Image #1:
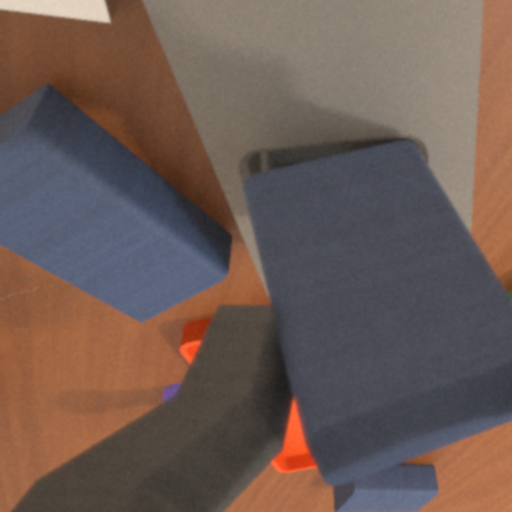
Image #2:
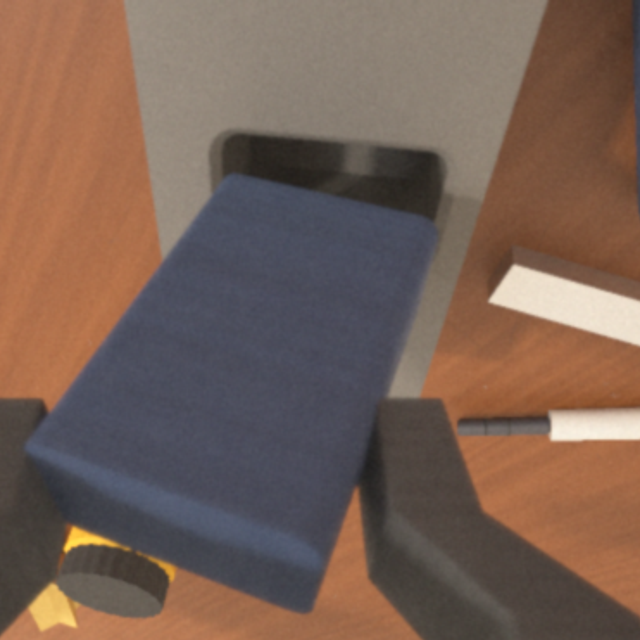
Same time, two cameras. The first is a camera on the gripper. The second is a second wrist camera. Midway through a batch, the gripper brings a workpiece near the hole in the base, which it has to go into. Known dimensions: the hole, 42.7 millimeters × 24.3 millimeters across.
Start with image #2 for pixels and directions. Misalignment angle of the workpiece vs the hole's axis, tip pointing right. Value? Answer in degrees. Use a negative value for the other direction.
12

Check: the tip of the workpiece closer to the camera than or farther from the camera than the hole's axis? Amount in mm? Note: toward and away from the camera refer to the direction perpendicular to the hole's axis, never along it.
Farther, 3.9 mm

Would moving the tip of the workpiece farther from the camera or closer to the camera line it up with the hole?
Closer

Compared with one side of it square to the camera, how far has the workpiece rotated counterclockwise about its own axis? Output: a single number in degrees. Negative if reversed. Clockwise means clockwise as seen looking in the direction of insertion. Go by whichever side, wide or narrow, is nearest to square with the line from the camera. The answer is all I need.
18
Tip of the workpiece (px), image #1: (339, 197)
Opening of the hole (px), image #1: (340, 189)
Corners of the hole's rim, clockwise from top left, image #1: (242, 158), (419, 140), (423, 215), (270, 233)
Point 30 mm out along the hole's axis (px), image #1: (347, 273)
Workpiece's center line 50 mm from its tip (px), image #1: (405, 354)
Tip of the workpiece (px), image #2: (321, 247)
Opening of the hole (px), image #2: (327, 205)
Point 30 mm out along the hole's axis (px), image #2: (307, 311)
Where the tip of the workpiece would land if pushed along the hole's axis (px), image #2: (326, 222)
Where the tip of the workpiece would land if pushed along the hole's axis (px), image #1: (337, 177)

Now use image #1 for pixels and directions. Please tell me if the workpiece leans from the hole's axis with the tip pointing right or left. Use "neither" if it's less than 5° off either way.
Left
